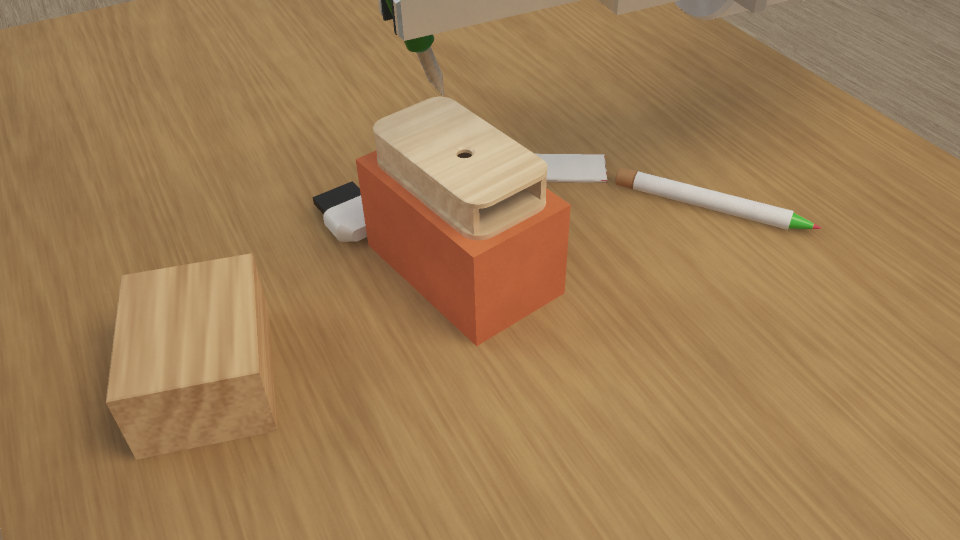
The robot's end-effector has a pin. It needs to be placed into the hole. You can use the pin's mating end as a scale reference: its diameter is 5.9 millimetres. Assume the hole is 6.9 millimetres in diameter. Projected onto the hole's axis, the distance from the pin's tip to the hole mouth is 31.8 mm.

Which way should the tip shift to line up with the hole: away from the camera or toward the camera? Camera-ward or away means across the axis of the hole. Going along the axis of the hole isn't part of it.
Away
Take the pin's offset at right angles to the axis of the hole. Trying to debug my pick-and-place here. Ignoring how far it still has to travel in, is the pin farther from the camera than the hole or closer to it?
Closer
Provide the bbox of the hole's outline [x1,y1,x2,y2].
[456, 147, 472, 156]
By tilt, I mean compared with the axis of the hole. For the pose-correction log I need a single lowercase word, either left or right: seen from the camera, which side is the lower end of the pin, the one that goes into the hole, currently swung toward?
right
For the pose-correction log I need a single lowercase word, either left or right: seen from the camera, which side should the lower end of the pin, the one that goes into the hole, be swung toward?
left
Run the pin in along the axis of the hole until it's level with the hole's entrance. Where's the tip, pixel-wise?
[446, 162]
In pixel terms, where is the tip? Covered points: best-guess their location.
[442, 95]
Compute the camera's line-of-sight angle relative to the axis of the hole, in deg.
55.5°
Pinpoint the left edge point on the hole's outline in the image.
[456, 152]
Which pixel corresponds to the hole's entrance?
[464, 152]
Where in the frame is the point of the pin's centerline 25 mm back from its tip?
[421, 43]
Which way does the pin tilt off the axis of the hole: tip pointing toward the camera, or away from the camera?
Away
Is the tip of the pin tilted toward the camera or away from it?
away
